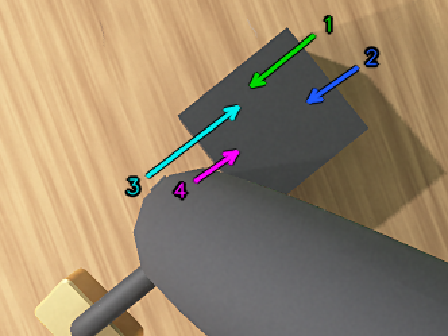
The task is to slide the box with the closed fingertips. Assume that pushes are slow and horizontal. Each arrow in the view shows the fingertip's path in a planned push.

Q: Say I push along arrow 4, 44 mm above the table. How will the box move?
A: It slides along with almost no turn.
